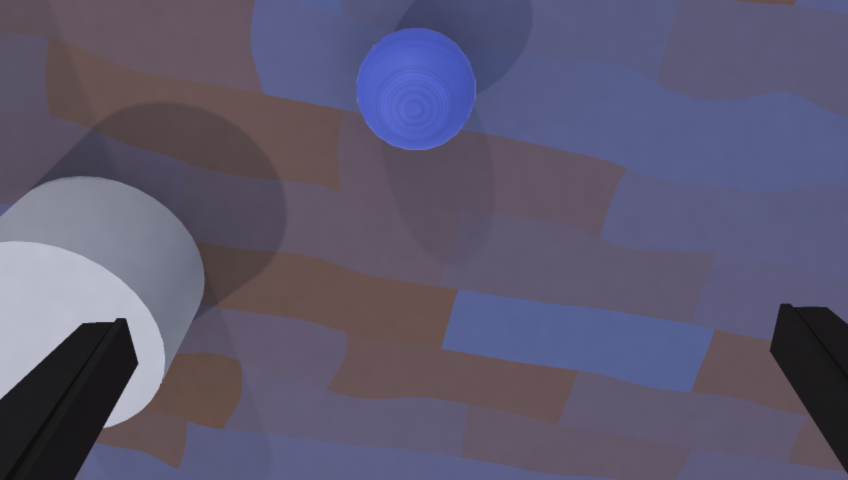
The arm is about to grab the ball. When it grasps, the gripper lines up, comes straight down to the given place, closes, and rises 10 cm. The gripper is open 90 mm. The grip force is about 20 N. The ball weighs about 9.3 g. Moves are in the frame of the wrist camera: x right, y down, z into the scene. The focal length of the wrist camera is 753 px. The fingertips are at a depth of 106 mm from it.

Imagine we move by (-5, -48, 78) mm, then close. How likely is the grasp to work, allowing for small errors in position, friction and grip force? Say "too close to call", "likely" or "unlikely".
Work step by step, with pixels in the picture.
Open fingertips: (234, 102) and (603, 90)
Their height above the table: 28 mm
Way in: clear.
The fingers overlap it by 3 mm from their tips.
They meet a corner or a slope.
That's too steep for friction to hold.
Answer: unlikely

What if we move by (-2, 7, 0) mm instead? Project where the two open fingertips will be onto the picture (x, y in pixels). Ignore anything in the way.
(119, 392) and (759, 380)

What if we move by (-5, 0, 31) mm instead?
(171, 317) and (665, 306)

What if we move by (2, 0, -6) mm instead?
(133, 346) and (814, 332)

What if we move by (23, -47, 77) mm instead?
(350, 106) and (722, 95)
